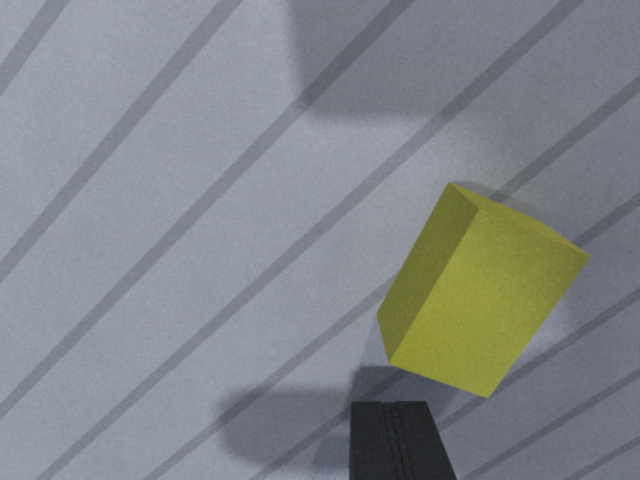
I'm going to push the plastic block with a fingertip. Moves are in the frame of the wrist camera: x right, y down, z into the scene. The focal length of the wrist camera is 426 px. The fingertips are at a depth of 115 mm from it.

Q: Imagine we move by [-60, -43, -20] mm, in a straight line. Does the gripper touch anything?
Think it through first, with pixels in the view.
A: Path of the gripper's tip: [386, 435] to [129, 281]
Height above the table: 15 mm to 16 mm
Nothing is in the way.
Answer: No

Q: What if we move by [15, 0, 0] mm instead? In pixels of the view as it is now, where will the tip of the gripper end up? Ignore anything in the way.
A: [442, 435]

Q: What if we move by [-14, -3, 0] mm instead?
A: [333, 425]
